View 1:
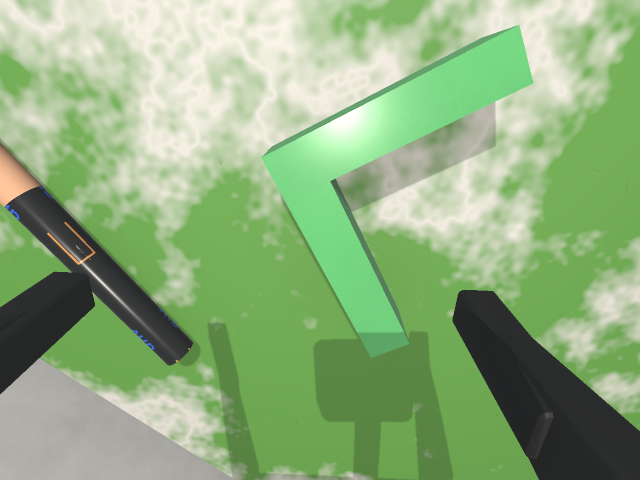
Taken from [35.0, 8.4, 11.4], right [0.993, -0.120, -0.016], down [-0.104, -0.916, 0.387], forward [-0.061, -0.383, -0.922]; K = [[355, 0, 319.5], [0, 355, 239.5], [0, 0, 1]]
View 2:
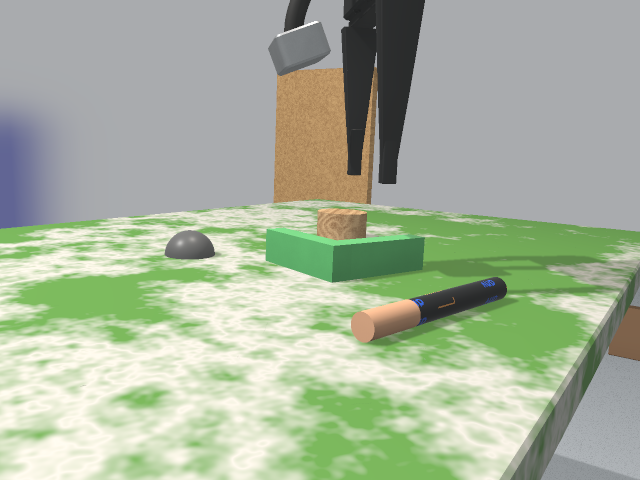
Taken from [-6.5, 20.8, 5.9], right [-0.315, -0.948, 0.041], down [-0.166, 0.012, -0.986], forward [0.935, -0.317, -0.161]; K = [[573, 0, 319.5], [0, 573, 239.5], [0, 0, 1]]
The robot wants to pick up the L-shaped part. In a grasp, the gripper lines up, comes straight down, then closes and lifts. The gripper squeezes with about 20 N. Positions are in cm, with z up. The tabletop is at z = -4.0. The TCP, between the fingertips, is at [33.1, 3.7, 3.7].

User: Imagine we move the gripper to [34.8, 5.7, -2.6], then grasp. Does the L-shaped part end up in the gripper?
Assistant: Yes

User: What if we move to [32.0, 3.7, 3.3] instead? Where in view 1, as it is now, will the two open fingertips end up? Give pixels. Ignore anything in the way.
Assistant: [62, 286] and [406, 301]

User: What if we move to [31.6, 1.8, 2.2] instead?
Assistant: [98, 322] and [388, 334]
